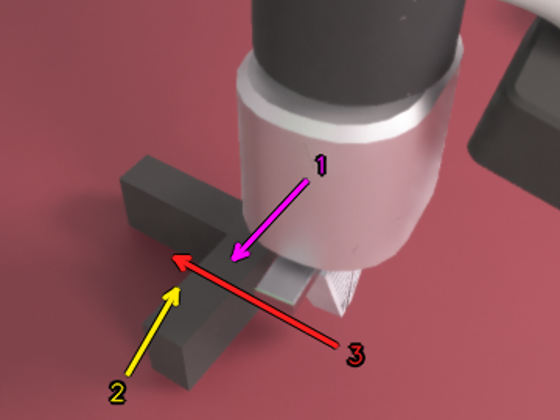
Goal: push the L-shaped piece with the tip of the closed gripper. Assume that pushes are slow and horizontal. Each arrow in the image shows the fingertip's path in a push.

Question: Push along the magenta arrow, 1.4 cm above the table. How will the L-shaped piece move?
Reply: It slides, and turns clockwise by about 10° (seen from above).
